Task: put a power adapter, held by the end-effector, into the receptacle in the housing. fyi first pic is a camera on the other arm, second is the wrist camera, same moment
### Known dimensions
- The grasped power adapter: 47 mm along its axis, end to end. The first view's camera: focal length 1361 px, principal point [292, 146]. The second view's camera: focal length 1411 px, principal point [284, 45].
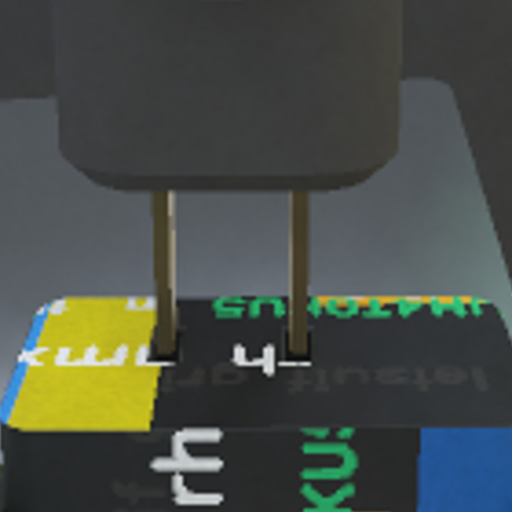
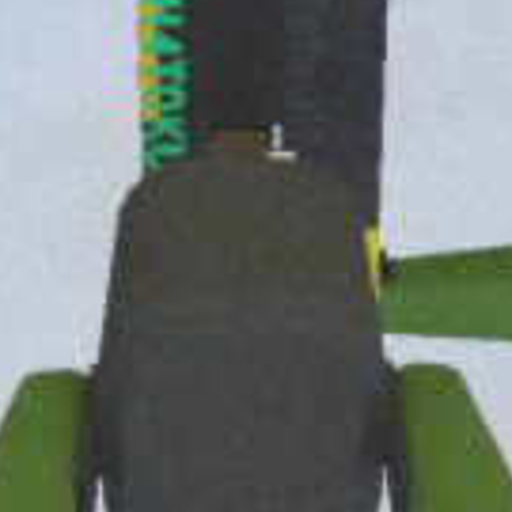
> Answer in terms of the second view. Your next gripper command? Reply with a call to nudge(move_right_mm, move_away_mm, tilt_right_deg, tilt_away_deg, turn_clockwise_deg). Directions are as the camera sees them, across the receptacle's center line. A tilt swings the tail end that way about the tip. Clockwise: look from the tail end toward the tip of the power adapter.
nudge(0.0, 0.0, 0, 0, 0)
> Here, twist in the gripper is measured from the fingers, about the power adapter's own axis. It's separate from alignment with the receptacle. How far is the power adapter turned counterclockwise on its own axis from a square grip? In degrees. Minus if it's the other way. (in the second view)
0
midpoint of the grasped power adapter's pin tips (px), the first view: [233, 342]
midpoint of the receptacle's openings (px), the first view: [233, 343]
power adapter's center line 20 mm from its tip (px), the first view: [230, 143]
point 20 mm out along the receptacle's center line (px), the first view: [230, 145]
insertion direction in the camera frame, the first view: [0.00, 0.95, 0.30]
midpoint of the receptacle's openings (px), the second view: [240, 182]
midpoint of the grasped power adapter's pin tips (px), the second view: [240, 182]
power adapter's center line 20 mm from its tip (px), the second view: [241, 280]
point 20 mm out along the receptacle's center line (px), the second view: [241, 279]
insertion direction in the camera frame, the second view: [-0.03, -0.41, 0.91]
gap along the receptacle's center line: 0.1 mm
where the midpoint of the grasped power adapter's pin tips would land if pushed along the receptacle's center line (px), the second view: [240, 182]
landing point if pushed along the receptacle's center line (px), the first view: [233, 343]
